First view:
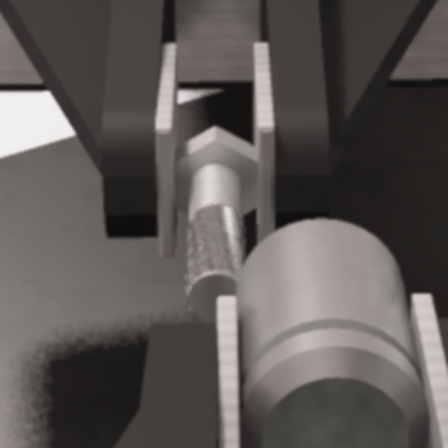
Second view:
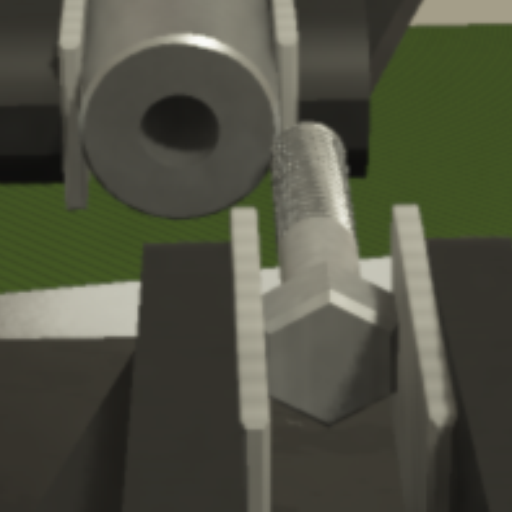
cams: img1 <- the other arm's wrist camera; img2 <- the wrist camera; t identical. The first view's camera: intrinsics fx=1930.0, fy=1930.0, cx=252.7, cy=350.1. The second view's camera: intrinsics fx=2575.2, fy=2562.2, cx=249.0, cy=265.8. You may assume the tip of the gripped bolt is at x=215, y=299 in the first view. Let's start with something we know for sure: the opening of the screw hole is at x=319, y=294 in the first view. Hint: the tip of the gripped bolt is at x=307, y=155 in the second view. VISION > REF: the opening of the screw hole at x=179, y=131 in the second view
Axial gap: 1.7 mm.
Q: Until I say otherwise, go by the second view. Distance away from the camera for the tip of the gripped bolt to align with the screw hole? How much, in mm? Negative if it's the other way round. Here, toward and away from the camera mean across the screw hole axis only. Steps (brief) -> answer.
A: The second view: leading end at x=307, y=155, screw hole at x=179, y=131
The first view: leading end at x=215, y=299, screw hole at x=319, y=294
Let g be the gap along the axis, d the offset away from the second view's camera, and s the offset to the right in the second view
s ≈ 8.4 mm
In the second view it looks 1.6 mm out along the axis: 0.41 g + 0.91 d - 0.05 s = 1.6
In the first view it looks 0.5 mm out along the axis: 0.43 g - 0.89 d + 0.13 s = 0.5
Solving: g = 1.7 mm, d = 1.5 mm
Final answer: -1.5

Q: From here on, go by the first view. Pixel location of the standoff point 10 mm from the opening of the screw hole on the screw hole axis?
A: x=314, y=243

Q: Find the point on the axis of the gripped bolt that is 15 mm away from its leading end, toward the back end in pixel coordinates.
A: x=216, y=225

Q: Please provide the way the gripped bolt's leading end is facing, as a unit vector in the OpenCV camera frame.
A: [0.02, 0.46, -0.89]

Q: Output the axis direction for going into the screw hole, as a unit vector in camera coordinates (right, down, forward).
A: [0.02, 0.46, -0.89]

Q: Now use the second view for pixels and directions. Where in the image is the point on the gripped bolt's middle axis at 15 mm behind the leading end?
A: x=318, y=256

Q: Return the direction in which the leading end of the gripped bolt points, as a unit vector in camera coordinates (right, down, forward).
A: [-0.02, -0.45, 0.89]

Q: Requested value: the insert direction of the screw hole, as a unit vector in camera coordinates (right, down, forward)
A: [-0.02, -0.45, 0.89]

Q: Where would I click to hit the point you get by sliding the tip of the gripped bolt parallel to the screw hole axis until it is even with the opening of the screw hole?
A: x=305, y=144

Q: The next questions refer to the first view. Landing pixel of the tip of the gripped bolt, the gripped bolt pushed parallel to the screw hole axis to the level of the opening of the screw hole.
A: x=215, y=308
